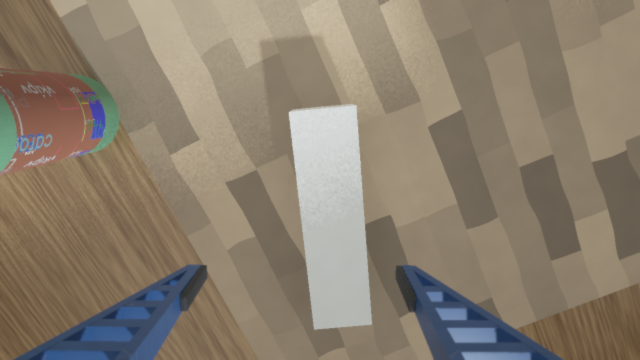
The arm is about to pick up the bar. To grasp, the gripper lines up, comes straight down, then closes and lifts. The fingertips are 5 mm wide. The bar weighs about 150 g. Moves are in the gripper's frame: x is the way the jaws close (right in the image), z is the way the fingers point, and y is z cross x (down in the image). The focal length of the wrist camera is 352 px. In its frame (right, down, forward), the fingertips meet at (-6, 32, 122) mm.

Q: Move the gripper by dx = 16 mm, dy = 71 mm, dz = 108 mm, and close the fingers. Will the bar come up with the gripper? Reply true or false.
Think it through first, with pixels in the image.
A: Open fingertips: (286, 288) and (379, 289)
Their height above the table: 9 mm
Way in: clear.
The fingers overlap it by 23 mm from their tips.
Width at the pads: 37 mm
Once gripped, the pads press on it head-on.
Weight: about 150 g
Center of mass: (332, 217), 55 mm horizontally from the middle of where it's gripped
The pads can hold that.
Answer: true

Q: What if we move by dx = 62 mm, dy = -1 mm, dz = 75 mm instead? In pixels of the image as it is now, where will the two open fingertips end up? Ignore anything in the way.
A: (362, 204) and (480, 205)

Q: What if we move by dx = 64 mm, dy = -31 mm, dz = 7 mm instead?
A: (394, 180) and (582, 181)

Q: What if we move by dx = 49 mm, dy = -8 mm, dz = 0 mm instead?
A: (348, 248) and (539, 249)
